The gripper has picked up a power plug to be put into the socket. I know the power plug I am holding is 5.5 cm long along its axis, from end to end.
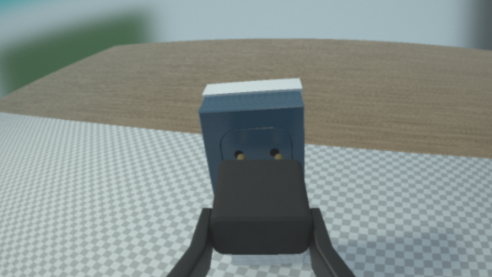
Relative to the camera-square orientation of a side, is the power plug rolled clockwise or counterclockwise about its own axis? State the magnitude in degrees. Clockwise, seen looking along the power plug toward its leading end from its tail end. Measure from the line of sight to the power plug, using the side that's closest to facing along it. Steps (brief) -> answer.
Across its leading end, its midline runs from [237, 157] to [282, 156]
Square to the camera, that would run from [237, 157] to [282, 156]
So it's rolled about 0°
So: 0 degrees
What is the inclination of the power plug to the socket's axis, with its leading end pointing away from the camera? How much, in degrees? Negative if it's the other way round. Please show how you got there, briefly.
Leading end at [260, 156]
50 mm back along its center line: [261, 228]
If it were straight, that would be at [258, 225]
The difference has a component of 3.5 px away from the camera
At about 1.82 px/mm, that's 3.5 / 1.82 = 1.9 mm
Its tail end leans asin(1.9 / 50) = 2° that way, so its leading end points toward the camera
So: -2
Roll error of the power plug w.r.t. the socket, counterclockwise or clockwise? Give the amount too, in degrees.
Clockwise, 4 degrees
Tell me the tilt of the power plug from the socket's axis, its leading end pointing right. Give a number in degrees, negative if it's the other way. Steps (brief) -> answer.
Leading end at [260, 156]
50 mm back along its center line: [261, 228]
If it were straight, that would be at [258, 225]
The difference has a component of 2.6 px right
At about 2.59 px/mm, that's 2.6 / 2.59 = 1.0 mm
Its tail end leans asin(1.0 / 50) = 1° that way, so its leading end points left
So: -1
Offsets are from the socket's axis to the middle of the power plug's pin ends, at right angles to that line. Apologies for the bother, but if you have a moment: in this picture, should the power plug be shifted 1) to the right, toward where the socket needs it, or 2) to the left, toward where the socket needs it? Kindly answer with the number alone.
2
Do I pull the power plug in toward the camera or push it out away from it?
Push it out away from the camera, 1.4 mm.
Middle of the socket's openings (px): [256, 153]
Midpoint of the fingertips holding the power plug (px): [261, 221]
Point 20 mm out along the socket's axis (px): [255, 175]
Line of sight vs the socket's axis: 31 degrees
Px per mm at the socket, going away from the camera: 1.6
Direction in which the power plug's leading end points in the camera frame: [-0.01, -0.48, 0.88]
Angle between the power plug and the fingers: 0 degrees
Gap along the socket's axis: 5.4 mm
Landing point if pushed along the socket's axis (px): [260, 151]
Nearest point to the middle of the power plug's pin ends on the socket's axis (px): [256, 159]
